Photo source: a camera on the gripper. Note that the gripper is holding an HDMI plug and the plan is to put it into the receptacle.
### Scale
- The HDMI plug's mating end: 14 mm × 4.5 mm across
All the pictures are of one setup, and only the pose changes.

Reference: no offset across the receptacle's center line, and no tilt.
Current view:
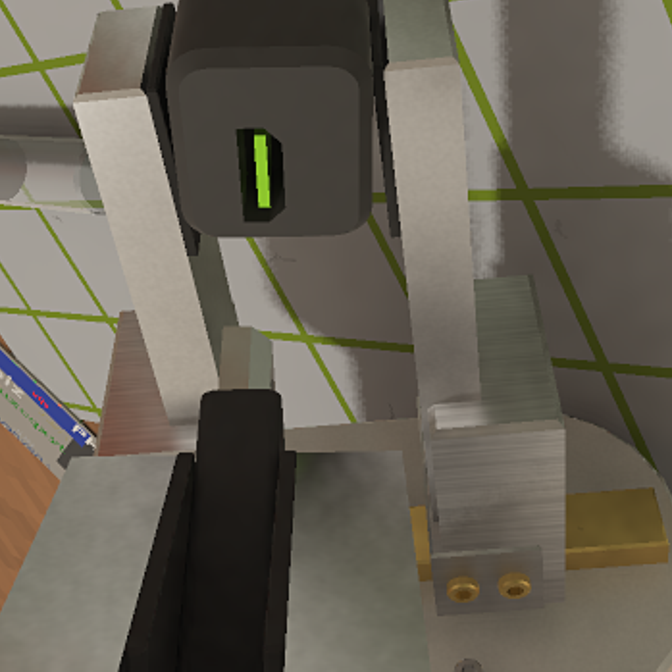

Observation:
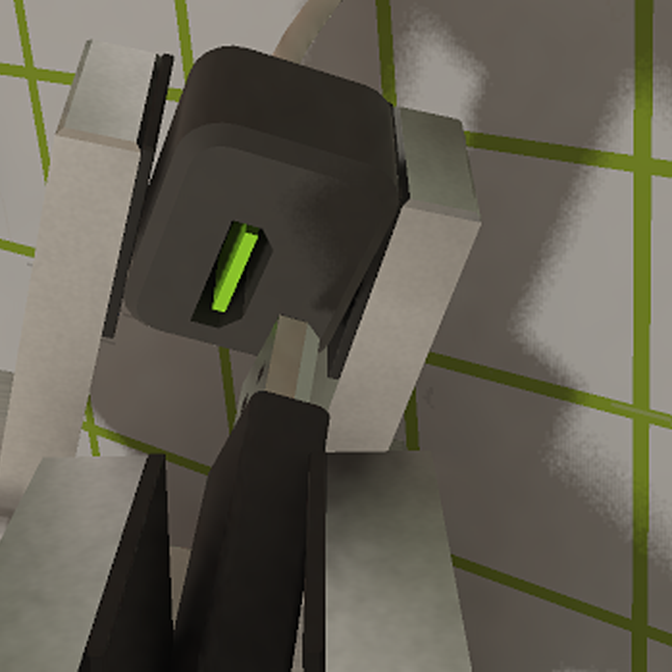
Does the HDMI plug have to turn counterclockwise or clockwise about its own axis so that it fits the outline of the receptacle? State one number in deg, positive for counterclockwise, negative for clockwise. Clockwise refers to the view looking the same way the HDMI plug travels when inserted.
-2

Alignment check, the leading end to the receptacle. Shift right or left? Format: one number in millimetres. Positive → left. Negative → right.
5.4
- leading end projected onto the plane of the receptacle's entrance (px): (286, 279)
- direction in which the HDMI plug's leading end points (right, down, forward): [0.14, -0.72, 0.68]

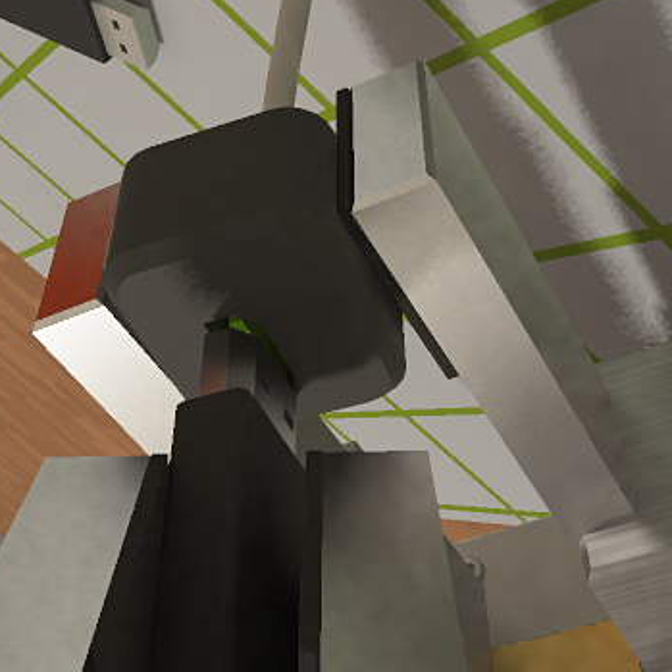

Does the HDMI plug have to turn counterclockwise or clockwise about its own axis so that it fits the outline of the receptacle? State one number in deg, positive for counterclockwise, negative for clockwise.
0

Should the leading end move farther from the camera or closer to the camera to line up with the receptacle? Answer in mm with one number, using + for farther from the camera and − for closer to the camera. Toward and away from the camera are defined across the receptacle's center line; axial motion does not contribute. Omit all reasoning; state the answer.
0.3

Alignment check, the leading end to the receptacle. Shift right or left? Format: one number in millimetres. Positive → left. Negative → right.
-0.1
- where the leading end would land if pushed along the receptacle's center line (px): (256, 361)
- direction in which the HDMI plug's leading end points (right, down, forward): [-0.01, -0.62, 0.78]

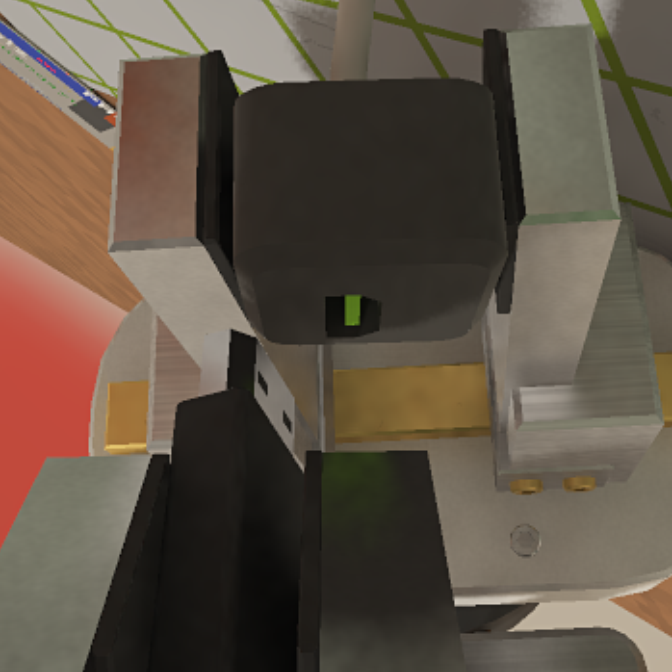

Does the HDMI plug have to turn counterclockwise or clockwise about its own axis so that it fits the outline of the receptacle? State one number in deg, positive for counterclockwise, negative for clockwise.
-19

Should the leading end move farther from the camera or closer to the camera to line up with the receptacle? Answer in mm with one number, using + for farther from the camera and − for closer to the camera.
-8.0

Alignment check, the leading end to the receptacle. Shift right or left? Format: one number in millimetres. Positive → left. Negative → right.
-9.4
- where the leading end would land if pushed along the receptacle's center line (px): (254, 341)
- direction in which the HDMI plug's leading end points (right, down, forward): [-0.01, -0.61, 0.79]

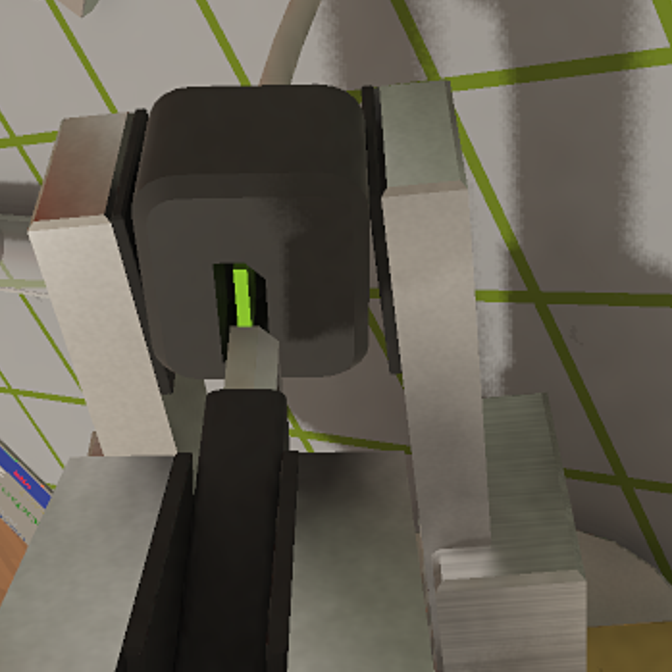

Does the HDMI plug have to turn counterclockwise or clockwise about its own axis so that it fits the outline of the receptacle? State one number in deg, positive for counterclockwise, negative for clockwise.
0

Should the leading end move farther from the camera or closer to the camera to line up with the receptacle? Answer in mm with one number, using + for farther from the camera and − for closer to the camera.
-0.2

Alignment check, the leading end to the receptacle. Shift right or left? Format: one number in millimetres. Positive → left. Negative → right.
1.9
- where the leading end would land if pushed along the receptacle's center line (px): (261, 316)
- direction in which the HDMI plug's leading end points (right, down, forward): [0.01, -0.61, 0.79]

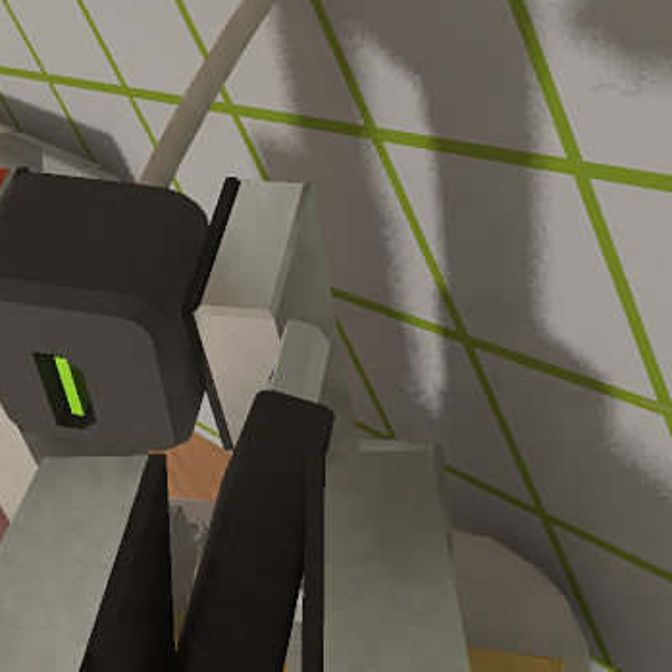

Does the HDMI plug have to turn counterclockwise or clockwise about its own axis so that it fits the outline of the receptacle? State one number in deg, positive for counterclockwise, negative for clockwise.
16

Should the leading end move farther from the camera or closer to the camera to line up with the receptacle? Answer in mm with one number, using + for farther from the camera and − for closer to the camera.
21.6

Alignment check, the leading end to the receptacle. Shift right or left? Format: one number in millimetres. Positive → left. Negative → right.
21.3
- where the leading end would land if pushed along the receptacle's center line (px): (299, 348)
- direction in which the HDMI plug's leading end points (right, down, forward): [0.18, -0.68, 0.71]

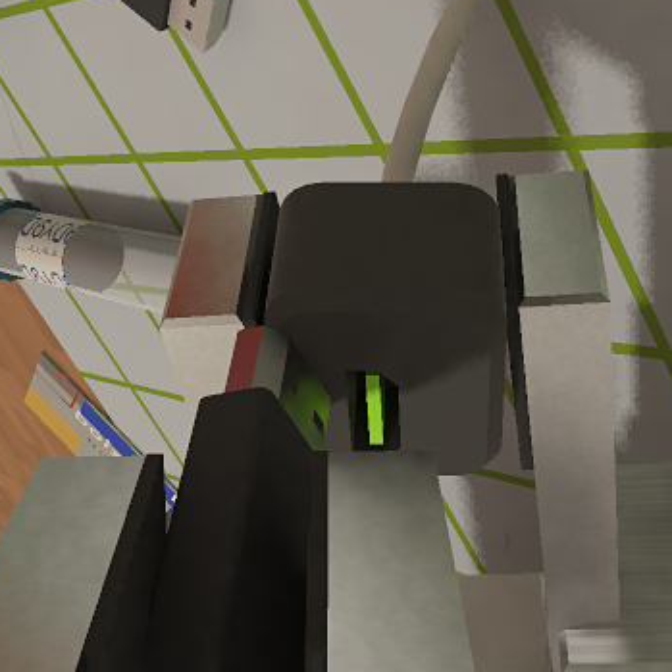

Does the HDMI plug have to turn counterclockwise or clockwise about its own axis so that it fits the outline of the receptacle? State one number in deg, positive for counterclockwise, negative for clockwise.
-20

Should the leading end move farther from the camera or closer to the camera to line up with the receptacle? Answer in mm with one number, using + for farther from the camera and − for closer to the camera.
6.8

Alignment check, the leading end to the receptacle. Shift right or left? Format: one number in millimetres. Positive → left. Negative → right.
-8.7
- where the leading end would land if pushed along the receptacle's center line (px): (290, 367)
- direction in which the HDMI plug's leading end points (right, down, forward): [0.11, -0.63, 0.77]

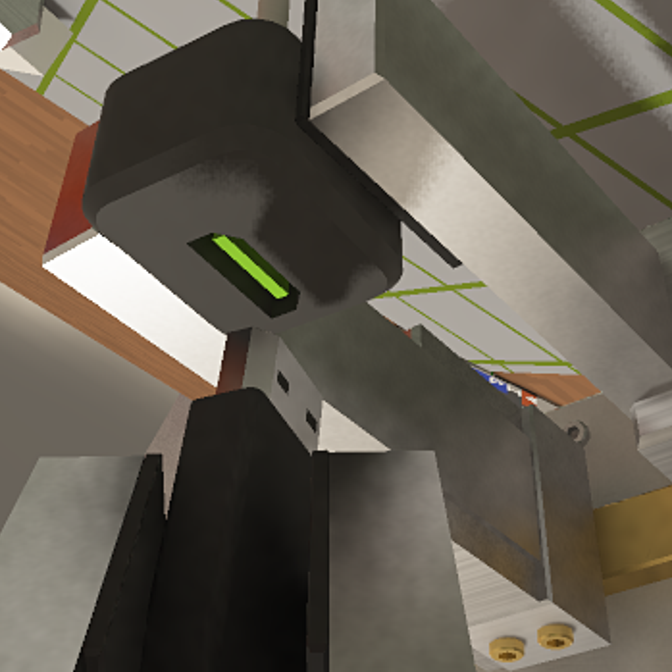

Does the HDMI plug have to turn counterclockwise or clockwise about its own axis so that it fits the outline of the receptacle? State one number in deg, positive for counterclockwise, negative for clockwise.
7

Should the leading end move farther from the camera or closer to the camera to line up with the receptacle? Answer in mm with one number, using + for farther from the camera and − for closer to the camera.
-4.3

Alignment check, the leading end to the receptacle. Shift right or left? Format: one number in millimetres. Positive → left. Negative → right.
3.6
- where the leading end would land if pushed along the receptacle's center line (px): (285, 302)
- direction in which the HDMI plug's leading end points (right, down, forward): [0.08, -0.63, 0.78]
